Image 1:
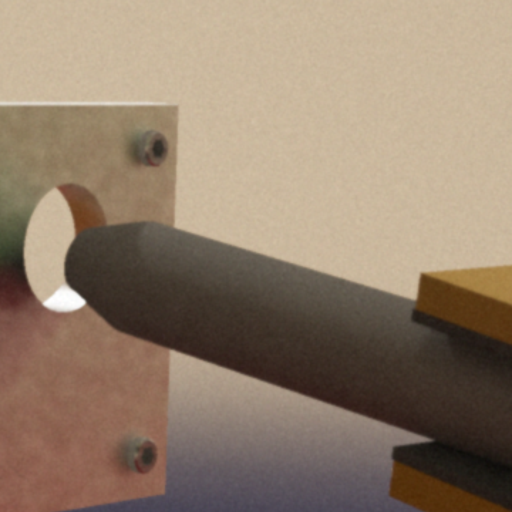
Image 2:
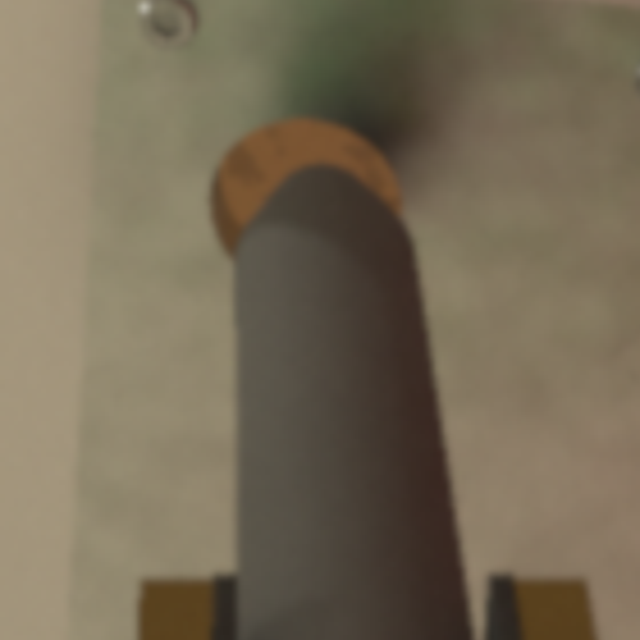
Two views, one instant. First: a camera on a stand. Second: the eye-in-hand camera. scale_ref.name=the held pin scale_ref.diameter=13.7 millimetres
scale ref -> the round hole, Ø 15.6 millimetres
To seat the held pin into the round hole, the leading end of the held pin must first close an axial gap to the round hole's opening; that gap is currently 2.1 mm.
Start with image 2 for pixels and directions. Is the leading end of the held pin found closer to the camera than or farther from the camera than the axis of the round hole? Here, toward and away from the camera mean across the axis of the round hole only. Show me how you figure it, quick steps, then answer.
Image 2: leading end at (321, 210), round hole at (305, 209)
Image 1: leading end at (86, 260), round hole at (67, 247)
Let g be the gap along the axis, d the offset away from image 2's camera, and s the offset to the right in image 2
s ≈ 1.2 mm
In image 2 it looks -0.2 mm out along the axis: 0.49 g + 0.87 d - 0.01 s = -0.2
In image 1 it looks 2.5 mm out along the axis: 0.76 g - 0.65 d - 0.02 s = 2.5
Solving: g = 2.1 mm, d = -1.4 mm
So: closer
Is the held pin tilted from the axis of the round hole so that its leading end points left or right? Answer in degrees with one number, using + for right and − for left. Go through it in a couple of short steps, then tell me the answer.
Leading end at (321, 210)
30 mm back along its center line: (339, 439)
If it were straight, that would be at (269, 431)
The difference has a component of 70.4 px right
At about 15.29 px/mm, that's 70.4 / 15.29 = 4.6 mm
Its rear end leans asin(4.6 / 30) = 9° that way, so its leading end points left
So: -9
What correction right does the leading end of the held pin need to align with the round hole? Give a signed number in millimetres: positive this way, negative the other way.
-1.2
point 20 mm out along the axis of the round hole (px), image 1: (198, 262)
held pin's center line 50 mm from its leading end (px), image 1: (434, 372)
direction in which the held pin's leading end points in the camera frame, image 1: [-0.69, -0.20, 0.70]
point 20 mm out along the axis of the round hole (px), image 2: (271, 345)
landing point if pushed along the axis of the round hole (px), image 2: (324, 197)
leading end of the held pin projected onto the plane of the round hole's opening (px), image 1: (73, 258)
